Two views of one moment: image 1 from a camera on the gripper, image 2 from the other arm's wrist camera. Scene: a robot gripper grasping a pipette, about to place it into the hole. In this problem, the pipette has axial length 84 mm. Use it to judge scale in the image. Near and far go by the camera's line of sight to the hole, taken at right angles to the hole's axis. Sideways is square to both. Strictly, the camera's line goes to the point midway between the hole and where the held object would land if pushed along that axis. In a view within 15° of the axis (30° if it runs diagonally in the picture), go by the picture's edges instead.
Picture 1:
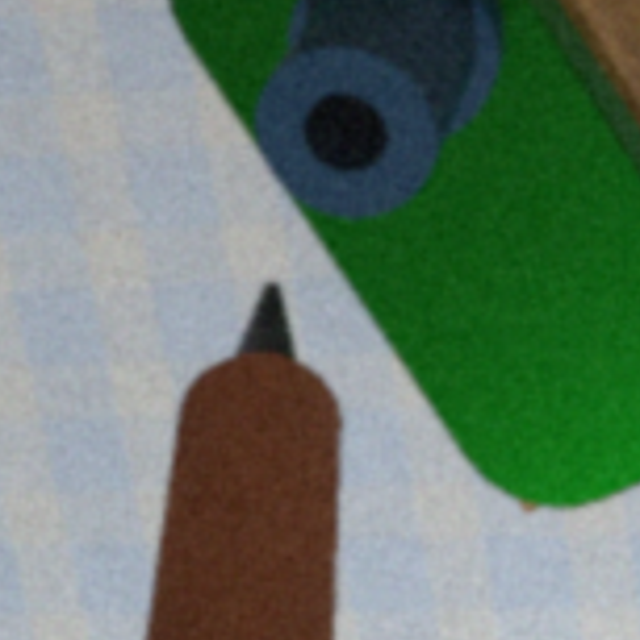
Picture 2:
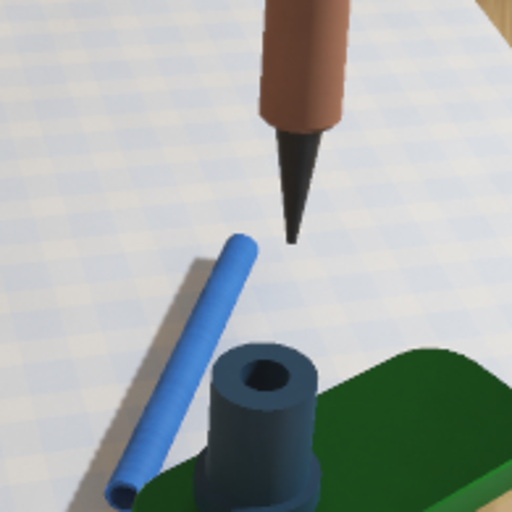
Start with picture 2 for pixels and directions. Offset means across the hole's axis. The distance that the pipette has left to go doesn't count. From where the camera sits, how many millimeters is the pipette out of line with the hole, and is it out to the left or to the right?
2.5 mm, to the right
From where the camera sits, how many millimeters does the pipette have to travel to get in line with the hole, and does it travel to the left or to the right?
2.5 mm, to the left
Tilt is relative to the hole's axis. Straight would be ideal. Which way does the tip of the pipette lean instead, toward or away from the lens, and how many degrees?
Toward the lens, 12°
